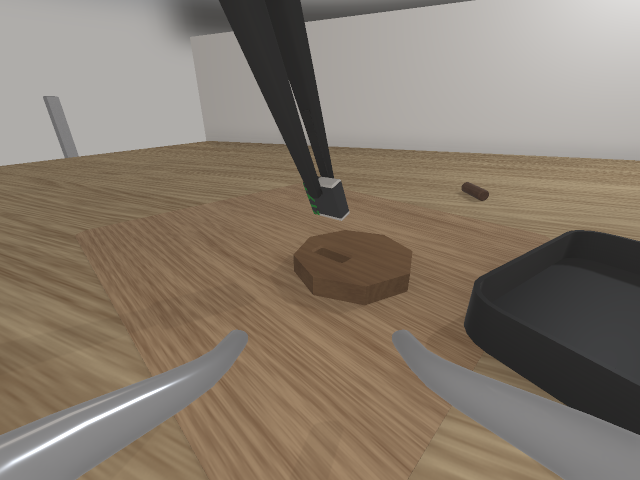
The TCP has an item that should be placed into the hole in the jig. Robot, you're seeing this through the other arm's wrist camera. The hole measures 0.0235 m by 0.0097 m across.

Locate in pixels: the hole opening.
(331, 253)
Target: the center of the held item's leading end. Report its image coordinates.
(331, 214)
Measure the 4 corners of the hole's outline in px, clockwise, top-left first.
(312, 250), (322, 245), (351, 256), (341, 262)
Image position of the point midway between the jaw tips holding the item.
(323, 189)
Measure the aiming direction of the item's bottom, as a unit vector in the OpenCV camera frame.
[0.28, 0.74, 0.61]
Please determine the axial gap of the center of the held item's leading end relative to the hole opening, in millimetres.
27 mm
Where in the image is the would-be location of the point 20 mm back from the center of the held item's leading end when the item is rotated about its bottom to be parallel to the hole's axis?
(332, 180)
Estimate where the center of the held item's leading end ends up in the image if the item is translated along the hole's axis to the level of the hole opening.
(330, 255)
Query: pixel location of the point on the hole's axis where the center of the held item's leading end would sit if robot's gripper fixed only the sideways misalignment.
(332, 212)
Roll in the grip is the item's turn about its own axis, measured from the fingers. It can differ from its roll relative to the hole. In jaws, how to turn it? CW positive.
-9.2°
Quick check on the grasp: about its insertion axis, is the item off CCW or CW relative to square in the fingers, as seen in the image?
CW
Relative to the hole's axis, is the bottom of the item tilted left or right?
right
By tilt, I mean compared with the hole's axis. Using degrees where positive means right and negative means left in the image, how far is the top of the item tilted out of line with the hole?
-15.2°
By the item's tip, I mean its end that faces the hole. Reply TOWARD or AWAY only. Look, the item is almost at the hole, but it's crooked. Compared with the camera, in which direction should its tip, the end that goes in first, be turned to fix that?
TOWARD
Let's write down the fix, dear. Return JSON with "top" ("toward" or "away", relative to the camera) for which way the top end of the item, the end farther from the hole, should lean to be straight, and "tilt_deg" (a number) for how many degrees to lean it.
{"top": "away", "tilt_deg": 15.9}
